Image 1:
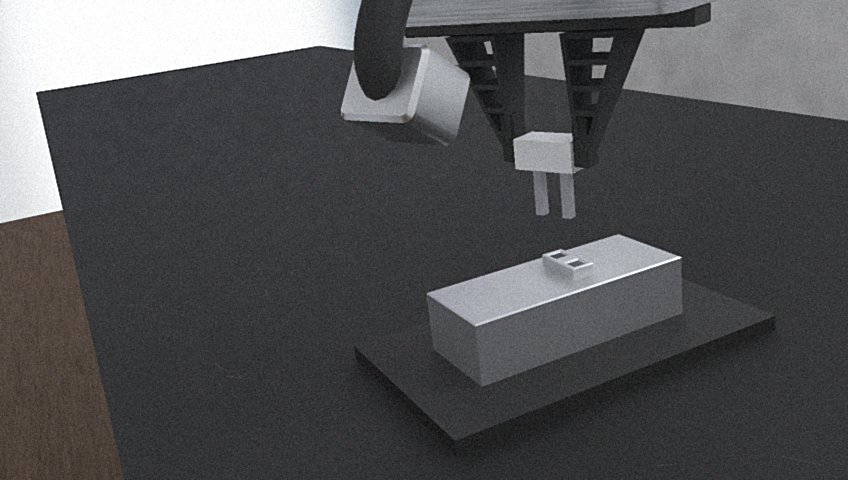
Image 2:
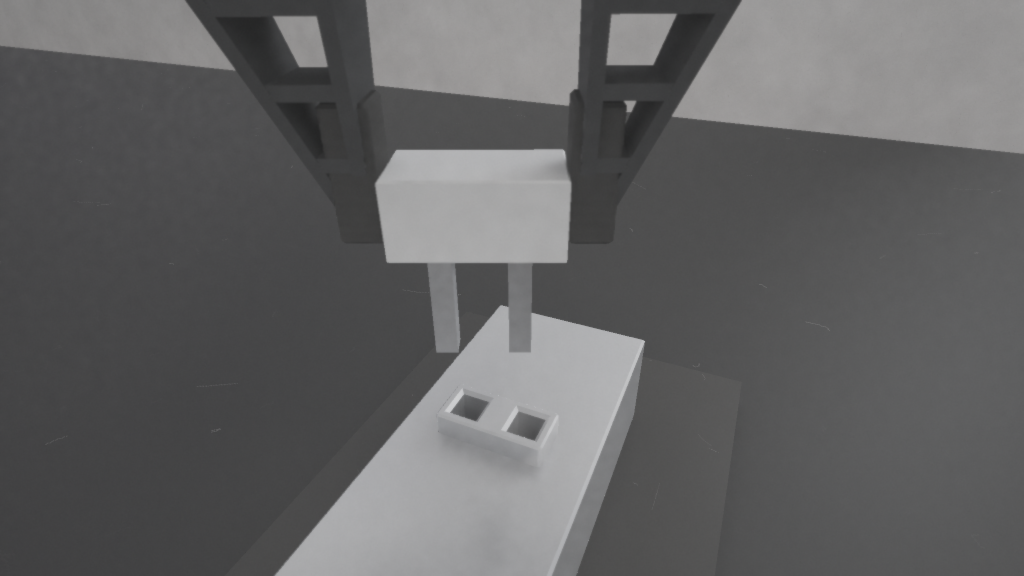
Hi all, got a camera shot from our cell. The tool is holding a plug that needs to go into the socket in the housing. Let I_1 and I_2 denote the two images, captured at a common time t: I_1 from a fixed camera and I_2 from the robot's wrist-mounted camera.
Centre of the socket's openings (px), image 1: x=567, y=258
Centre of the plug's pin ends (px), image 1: x=555, y=215
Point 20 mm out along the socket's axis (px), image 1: x=563, y=211
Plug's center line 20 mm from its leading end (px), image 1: x=552, y=165
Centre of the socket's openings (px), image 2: x=497, y=413
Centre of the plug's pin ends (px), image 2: x=484, y=345
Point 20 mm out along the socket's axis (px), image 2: x=494, y=329
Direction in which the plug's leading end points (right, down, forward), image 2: [0.01, 0.85, 0.53]
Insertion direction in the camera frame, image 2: [0.01, 0.85, 0.53]
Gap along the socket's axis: 19.1 mm
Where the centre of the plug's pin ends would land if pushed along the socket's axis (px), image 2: x=487, y=427
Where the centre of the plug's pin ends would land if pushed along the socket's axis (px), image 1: x=558, y=260
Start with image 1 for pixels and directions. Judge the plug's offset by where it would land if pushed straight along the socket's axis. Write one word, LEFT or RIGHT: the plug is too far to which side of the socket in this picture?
LEFT
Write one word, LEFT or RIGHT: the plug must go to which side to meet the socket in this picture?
RIGHT
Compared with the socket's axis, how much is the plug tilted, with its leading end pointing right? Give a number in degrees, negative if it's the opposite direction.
0.0
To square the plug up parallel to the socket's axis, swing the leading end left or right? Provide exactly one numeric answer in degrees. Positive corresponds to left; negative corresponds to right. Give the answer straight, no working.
0.0
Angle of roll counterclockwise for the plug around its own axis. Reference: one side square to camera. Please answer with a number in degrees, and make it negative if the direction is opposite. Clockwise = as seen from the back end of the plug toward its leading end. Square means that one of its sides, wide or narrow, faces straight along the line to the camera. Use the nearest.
-32.7
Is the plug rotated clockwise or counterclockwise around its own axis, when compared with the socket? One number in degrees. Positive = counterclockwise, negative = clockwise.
+23.3
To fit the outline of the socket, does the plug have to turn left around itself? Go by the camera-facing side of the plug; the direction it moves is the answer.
Yes
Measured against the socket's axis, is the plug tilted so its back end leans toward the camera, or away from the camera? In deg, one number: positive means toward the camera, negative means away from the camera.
0.0
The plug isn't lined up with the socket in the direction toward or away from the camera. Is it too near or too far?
Too near
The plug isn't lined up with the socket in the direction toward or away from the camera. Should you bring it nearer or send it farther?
Farther
